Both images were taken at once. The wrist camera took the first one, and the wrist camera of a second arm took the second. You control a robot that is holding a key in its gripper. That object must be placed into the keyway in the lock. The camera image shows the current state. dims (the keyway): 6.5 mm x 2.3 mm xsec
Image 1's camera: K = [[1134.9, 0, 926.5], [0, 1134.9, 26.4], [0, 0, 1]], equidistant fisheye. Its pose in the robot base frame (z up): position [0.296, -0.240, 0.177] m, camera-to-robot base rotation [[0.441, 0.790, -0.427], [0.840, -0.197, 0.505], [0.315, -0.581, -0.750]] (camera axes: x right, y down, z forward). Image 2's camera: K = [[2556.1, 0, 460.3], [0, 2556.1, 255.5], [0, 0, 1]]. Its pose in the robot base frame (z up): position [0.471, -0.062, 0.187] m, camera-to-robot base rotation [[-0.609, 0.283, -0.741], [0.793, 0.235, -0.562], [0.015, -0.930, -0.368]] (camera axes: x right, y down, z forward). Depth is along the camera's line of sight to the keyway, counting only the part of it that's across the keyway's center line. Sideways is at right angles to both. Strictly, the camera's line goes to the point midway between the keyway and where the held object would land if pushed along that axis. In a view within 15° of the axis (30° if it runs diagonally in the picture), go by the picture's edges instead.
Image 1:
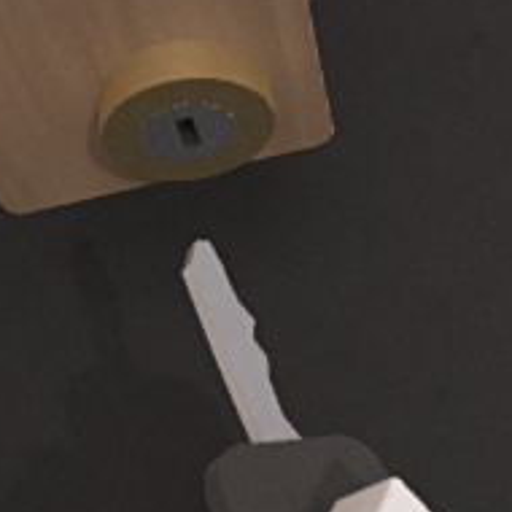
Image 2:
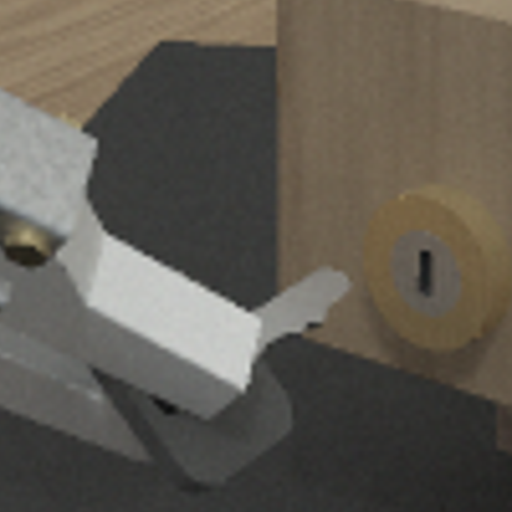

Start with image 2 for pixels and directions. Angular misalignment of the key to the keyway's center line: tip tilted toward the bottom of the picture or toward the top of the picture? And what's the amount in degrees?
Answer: 6° up
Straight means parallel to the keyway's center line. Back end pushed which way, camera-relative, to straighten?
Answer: Away from the camera.
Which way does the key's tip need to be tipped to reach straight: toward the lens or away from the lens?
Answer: Toward the lens, by 8°.
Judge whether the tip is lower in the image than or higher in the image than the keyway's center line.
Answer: Higher
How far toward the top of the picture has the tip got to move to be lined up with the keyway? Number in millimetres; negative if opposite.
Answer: -3.4
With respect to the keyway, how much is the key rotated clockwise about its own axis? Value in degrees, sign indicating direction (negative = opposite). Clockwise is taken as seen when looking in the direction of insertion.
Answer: -41
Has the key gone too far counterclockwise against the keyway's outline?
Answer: Yes
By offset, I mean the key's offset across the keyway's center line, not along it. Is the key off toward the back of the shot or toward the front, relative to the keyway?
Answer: Toward the front
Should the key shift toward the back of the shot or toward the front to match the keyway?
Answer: Toward the back
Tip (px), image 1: [198, 245]
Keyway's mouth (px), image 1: [188, 132]
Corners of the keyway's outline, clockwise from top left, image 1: [173, 120], [191, 116], [203, 144], [185, 148]
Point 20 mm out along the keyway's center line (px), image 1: [214, 286]
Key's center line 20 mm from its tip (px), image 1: [266, 409]
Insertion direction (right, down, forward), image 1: [-0.44, -0.79, 0.43]
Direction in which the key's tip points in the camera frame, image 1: [-0.58, -0.74, 0.33]
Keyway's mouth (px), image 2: [425, 273]
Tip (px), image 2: [343, 282]
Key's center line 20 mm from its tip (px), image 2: [261, 336]
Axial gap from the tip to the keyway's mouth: 16.7 mm
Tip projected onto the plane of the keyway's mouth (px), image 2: [423, 245]
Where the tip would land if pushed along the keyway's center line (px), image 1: [178, 116]
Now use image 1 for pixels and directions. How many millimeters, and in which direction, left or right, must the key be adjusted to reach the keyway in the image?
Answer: 0.9 mm, right
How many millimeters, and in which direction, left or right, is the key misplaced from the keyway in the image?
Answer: 0.9 mm, left
